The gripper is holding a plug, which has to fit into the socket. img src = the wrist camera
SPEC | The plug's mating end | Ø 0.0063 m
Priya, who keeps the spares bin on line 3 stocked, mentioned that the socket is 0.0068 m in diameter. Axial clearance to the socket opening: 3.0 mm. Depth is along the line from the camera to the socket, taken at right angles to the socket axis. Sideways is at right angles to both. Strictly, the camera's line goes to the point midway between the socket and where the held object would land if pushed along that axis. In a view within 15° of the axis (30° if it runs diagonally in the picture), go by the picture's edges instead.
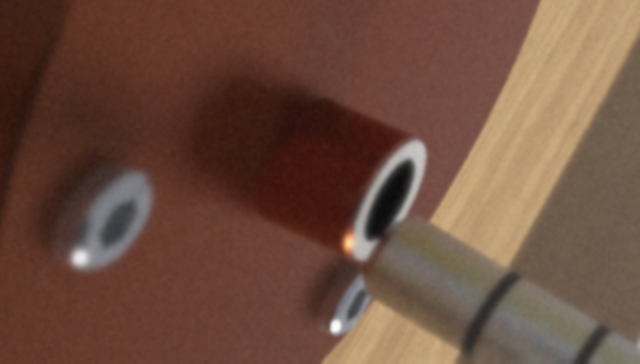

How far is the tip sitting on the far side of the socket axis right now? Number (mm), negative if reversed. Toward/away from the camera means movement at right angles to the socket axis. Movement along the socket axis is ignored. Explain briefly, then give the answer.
Tip at (382, 248), socket at (389, 199)
Gap along the axis ≈ 3.0 mm
Pushed straight in, it lands at (346, 232)
Its miss has a component of 23.0 px to the near side
Scale that way ≈ 4.68 px/mm
Offset = 23.0 / 4.68 = 4.9 mm
=> -4.9
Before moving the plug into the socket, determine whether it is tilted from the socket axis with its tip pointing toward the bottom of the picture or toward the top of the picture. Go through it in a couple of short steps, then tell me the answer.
Tip at (382, 248)
10 mm back along its center line: (499, 318)
If it were straight, that would be at (505, 304)
The difference has a component of 16.1 px toward the bottom of the picture
At about 15.02 px/mm, that's 16.1 / 15.02 = 1.1 mm
Its back end leans asin(1.1 / 10) = 6° that way, so its tip points toward the top of the picture
=> up
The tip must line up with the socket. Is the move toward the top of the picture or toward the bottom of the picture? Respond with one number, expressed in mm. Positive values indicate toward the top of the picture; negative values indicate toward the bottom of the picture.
3.3
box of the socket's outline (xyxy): [363, 158, 414, 241]
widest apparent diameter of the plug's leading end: 66 px
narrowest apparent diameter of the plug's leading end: 17 px
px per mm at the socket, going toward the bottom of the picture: 13.8
